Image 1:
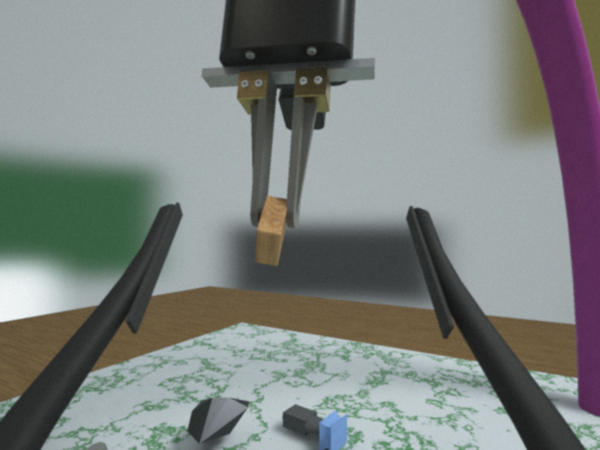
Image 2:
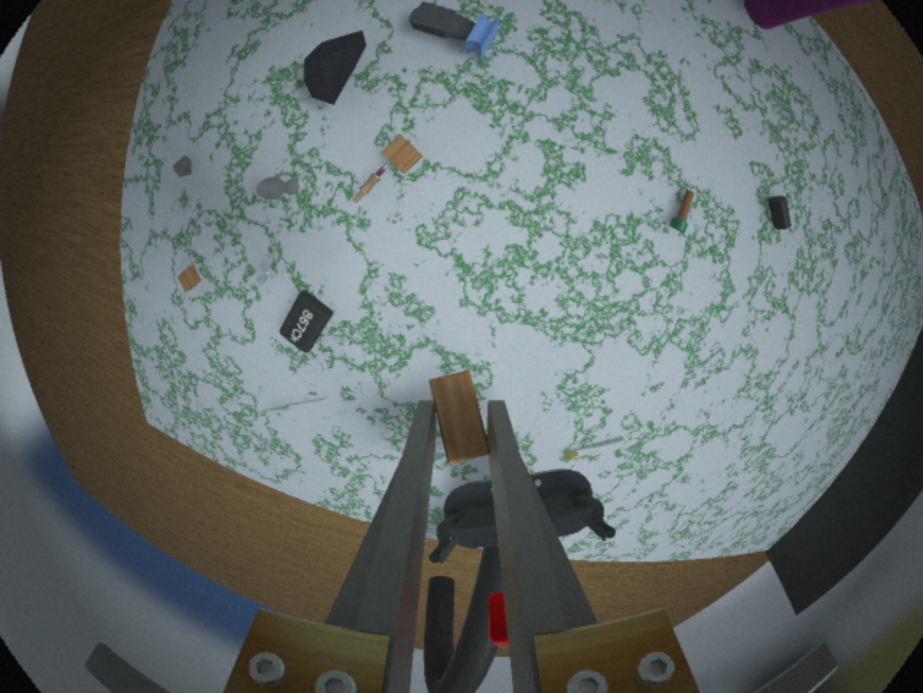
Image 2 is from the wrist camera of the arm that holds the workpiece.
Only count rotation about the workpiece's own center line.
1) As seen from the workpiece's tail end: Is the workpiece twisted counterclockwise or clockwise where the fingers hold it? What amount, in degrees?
counterclockwise, 13°
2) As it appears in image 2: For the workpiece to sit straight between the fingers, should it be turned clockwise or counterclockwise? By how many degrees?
clockwise, 13°
